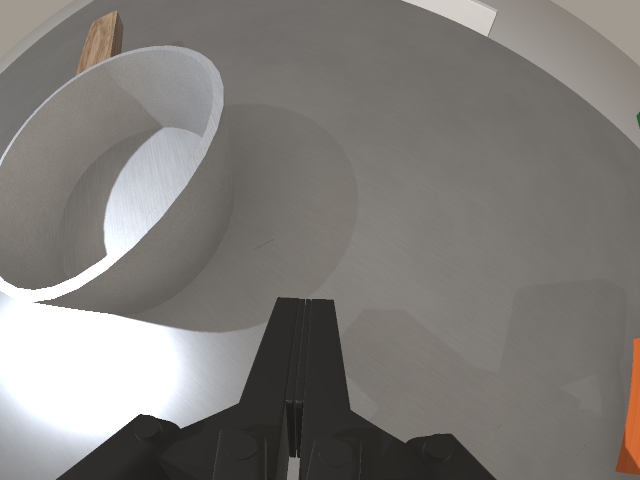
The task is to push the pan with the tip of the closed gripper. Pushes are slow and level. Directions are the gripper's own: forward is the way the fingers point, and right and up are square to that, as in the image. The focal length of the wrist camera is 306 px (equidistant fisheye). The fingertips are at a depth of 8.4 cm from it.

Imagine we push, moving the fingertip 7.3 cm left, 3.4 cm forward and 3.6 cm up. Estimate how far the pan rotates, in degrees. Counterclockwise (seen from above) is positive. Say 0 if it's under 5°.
0

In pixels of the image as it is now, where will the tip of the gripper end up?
(130, 183)
